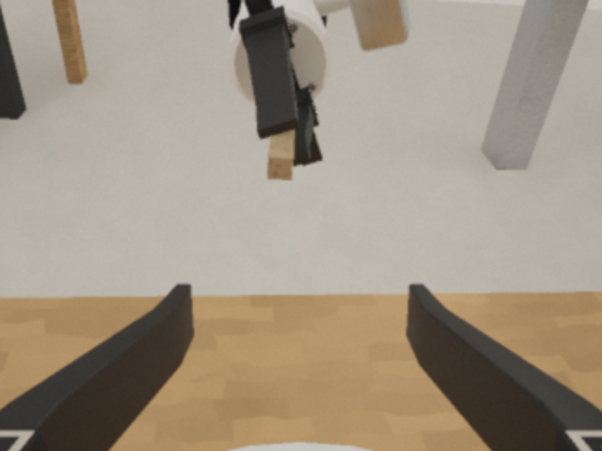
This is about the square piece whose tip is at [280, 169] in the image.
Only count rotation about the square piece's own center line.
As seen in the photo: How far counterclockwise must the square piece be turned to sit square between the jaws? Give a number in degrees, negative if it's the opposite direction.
21
